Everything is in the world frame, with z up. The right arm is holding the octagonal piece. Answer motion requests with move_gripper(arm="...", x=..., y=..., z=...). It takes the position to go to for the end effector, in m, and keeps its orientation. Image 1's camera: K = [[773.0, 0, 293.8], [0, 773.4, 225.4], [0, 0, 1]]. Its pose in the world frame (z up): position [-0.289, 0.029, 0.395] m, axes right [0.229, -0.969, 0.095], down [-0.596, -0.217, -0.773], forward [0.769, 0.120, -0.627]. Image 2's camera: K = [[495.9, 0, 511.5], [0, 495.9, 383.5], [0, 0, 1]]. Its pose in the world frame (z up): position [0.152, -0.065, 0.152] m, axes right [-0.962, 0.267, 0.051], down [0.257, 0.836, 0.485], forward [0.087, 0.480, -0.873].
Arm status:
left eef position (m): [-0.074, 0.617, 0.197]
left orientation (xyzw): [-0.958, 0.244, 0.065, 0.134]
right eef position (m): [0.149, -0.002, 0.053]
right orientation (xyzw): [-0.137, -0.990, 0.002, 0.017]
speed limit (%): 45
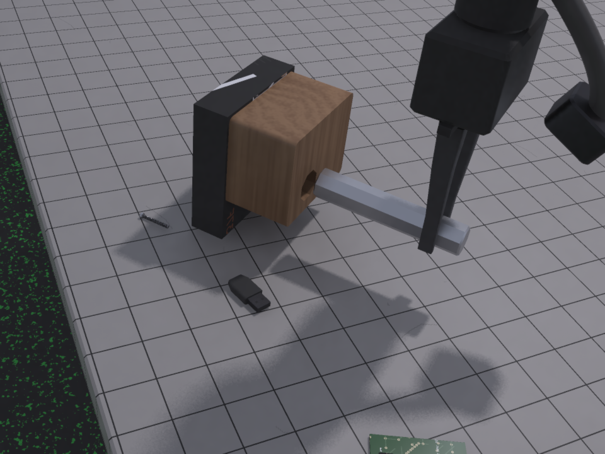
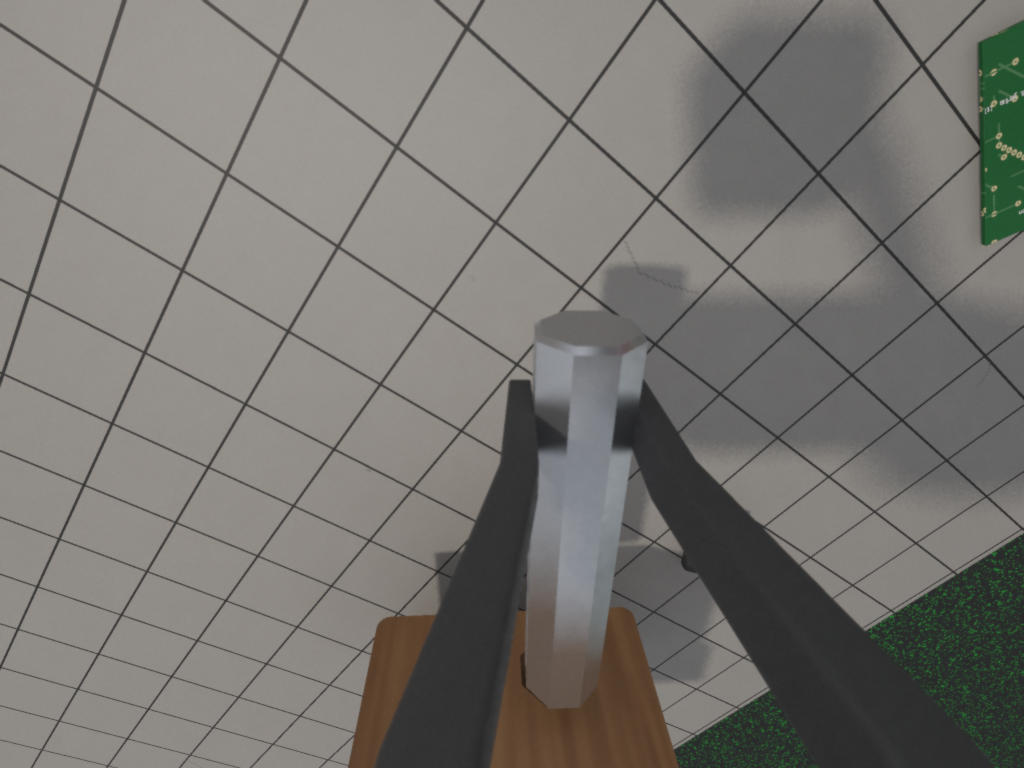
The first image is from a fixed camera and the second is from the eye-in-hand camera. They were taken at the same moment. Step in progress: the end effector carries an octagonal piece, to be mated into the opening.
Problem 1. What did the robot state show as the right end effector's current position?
[0.149, -0.002, 0.053]
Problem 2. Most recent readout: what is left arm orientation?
[-0.958, 0.244, 0.065, 0.134]
